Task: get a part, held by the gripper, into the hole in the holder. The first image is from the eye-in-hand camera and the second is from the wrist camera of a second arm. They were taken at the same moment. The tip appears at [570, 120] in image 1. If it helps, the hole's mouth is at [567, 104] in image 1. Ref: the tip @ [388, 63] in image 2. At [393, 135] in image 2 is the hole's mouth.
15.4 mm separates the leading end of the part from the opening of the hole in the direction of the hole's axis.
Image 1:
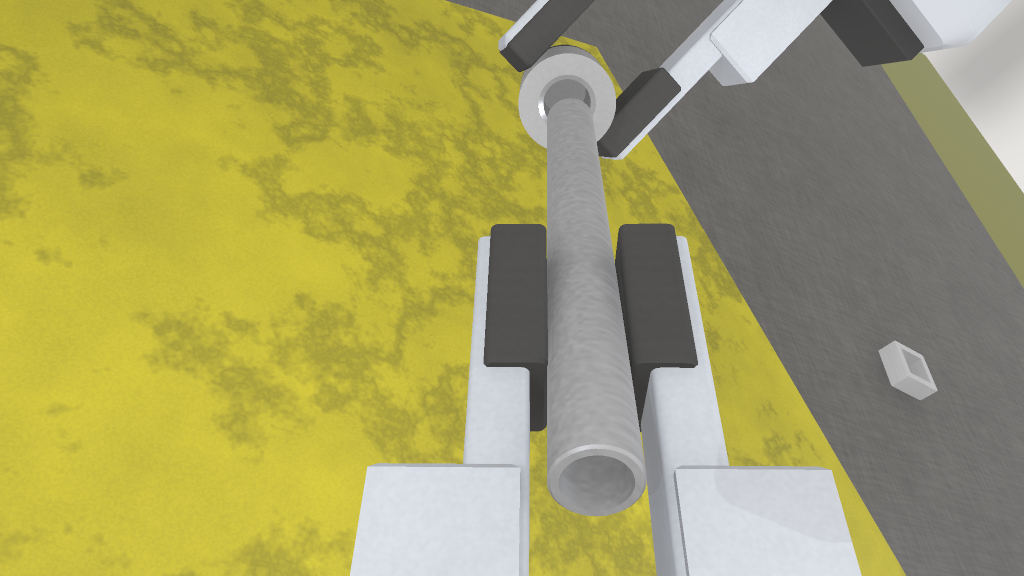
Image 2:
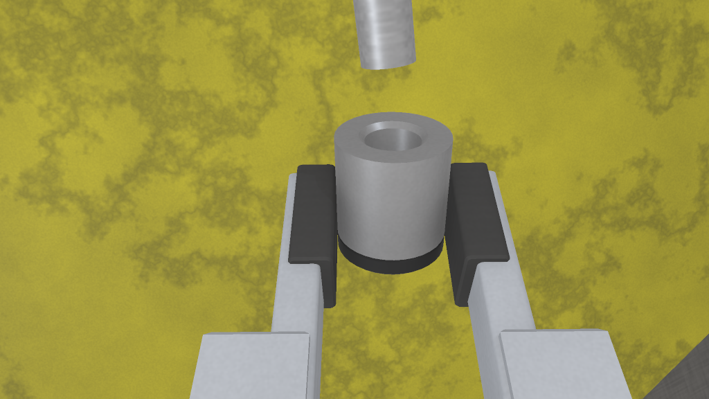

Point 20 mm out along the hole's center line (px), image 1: [570, 117]
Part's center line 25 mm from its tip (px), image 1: [572, 160]
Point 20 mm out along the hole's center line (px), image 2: [395, 41]
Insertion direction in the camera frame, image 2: [0.01, 0.85, 0.53]
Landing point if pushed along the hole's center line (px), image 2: [387, 133]
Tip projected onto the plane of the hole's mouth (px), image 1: [567, 110]

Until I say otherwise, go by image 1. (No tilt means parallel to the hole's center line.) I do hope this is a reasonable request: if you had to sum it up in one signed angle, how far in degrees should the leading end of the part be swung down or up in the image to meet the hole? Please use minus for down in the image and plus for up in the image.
-10°

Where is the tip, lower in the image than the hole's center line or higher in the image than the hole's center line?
Lower

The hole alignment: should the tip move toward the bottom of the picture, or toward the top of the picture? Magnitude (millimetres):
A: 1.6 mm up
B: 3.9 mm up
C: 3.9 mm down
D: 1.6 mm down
A

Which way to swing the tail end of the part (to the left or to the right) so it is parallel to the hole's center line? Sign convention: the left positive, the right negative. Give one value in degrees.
-1

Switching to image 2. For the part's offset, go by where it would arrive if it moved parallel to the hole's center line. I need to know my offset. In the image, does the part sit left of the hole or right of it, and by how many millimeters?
Left of it, 1.3 mm

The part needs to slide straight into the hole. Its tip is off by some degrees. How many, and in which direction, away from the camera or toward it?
7 degrees, toward the camera.

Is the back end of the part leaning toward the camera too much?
No
